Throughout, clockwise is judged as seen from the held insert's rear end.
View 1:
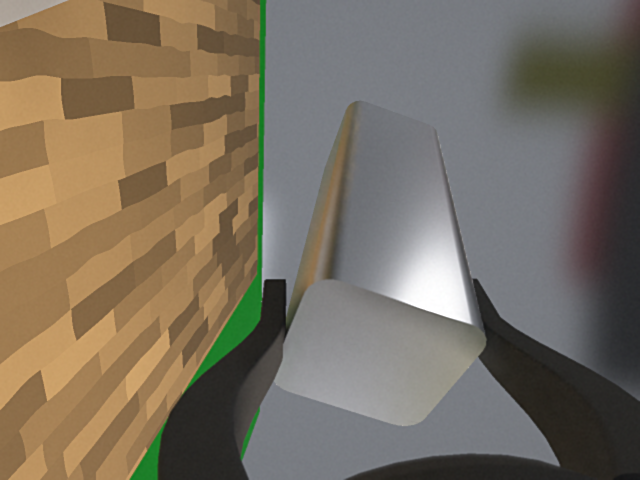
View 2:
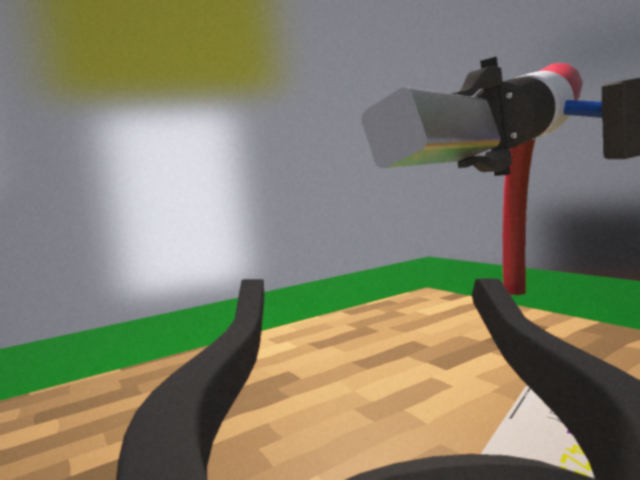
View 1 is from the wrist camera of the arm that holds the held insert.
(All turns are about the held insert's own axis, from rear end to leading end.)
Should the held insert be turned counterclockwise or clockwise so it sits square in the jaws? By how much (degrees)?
counterclockwise, 16°
